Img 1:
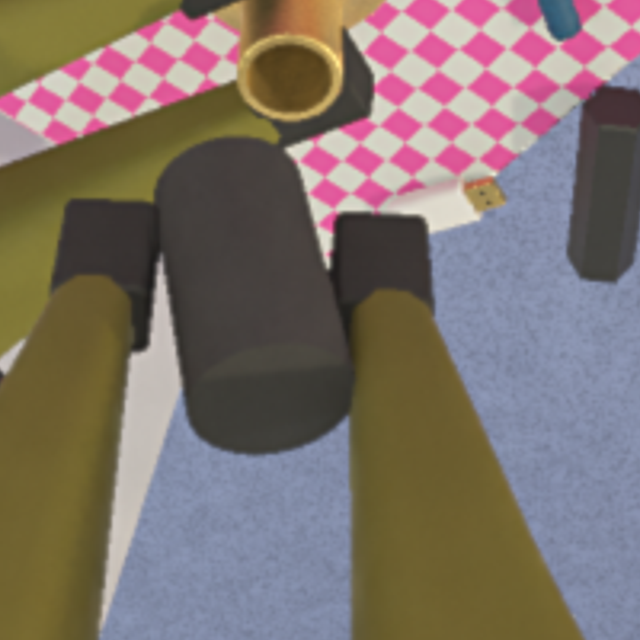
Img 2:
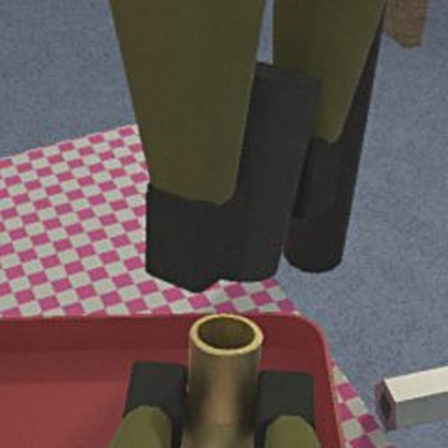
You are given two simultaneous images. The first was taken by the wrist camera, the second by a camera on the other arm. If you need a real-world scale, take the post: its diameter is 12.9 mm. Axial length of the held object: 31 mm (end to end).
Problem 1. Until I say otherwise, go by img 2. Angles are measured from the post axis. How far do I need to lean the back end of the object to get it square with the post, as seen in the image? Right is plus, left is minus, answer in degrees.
-7°

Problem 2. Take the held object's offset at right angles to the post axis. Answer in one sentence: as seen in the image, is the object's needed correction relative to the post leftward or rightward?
Its needed correction is rightward.

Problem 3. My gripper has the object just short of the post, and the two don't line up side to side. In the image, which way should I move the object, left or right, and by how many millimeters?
Right, 1 mm

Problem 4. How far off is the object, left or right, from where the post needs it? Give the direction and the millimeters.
1 mm left

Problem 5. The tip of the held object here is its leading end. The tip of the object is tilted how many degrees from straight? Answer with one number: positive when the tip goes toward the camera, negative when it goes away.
+8°

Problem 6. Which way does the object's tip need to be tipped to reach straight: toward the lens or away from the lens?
Away from the lens, by 8°.

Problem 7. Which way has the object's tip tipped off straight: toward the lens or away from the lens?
Toward the lens, by 8°.

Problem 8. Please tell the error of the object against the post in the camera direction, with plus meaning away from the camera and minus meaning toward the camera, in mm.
-7 mm

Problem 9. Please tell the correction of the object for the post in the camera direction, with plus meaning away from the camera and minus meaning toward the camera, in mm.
+7 mm
